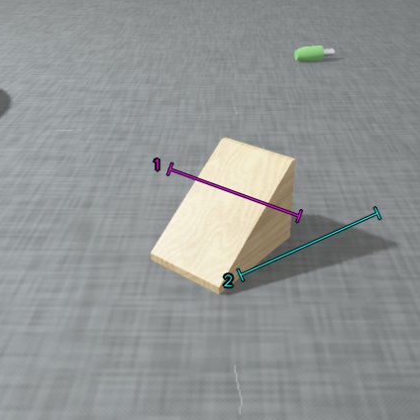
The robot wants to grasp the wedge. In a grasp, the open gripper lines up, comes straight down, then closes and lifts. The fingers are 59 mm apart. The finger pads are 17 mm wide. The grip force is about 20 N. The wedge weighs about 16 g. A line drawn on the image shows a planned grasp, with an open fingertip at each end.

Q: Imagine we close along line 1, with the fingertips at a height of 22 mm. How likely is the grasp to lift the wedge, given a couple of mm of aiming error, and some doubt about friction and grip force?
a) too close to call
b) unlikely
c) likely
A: c
